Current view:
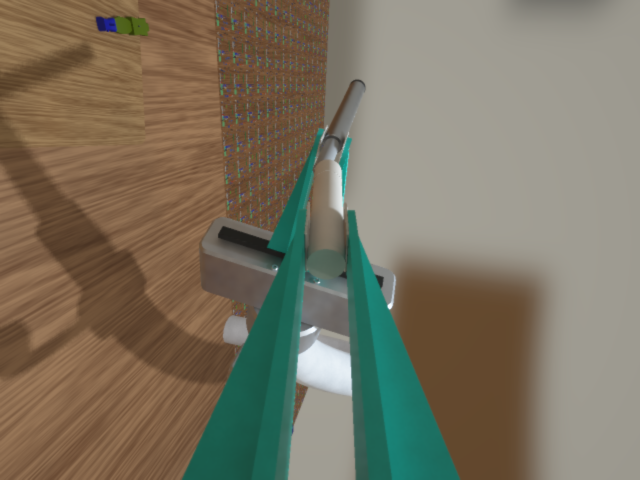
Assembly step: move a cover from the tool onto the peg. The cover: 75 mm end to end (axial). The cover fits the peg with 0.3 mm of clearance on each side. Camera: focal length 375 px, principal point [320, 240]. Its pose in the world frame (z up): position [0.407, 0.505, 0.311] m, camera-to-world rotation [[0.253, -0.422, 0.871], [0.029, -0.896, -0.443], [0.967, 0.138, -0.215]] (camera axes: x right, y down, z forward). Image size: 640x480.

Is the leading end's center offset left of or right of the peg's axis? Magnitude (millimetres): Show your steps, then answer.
Leading end at [327, 171], peg at [320, 171]
Gap along the axis ≈ 1.7 mm
Pushed straight on, it lands at [328, 170]
Its miss has a component of 6.9 px right
Scale that way ≈ 1.94 px/mm
Offset = 6.9 / 1.94 = 3.6 mm
So: 3.6 mm right
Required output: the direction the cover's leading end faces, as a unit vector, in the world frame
[0.96, 0.15, -0.23]
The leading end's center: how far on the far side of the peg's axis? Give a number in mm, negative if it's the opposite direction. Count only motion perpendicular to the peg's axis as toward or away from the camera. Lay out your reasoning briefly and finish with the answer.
Leading end at [327, 171], peg at [320, 171]
Gap along the axis ≈ 1.7 mm
Pushed straight on, it lands at [328, 170]
Its miss has a component of 4.7 px closer to the camera
Scale that way ≈ 1.65 px/mm
Offset = 4.7 / 1.65 = 2.8 mm
So: -2.8
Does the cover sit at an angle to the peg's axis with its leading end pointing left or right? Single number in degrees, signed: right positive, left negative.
-9
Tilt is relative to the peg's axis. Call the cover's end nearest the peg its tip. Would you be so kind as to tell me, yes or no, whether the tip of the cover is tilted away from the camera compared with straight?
Yes
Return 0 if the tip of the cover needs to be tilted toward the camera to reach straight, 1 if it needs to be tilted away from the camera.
0
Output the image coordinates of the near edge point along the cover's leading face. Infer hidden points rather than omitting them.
[332, 160]
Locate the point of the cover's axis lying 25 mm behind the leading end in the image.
[327, 195]
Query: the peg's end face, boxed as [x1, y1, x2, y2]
[314, 166, 326, 177]
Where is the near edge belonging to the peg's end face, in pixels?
[322, 166]
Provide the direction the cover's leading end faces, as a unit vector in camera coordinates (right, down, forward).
[0.03, -0.57, 0.82]
